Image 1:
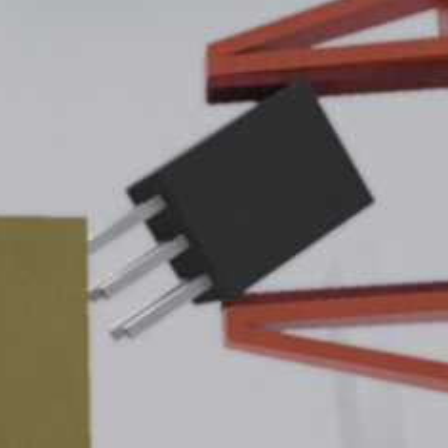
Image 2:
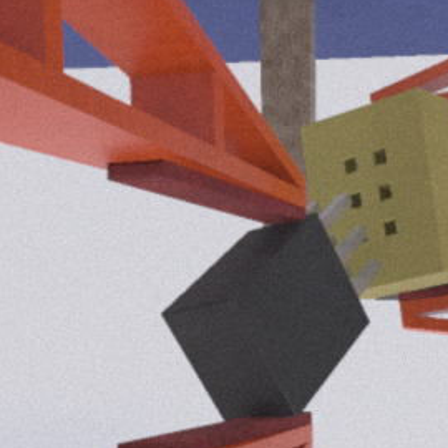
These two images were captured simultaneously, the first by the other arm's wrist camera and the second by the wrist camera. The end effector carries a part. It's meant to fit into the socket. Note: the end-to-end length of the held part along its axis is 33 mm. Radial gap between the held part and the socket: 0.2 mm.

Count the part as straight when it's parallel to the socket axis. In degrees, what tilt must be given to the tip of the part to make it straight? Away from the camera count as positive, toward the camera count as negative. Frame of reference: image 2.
-12°
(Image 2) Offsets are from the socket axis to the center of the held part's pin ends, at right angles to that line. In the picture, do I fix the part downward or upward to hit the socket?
Fix it upward in the picture.
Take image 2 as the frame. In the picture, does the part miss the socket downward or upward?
It misses downward in the picture.
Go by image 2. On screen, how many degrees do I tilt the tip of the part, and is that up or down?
30°, down
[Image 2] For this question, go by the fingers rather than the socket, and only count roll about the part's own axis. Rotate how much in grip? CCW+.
-9°
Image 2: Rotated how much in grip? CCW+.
+9°
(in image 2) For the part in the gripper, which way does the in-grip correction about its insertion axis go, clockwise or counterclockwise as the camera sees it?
clockwise
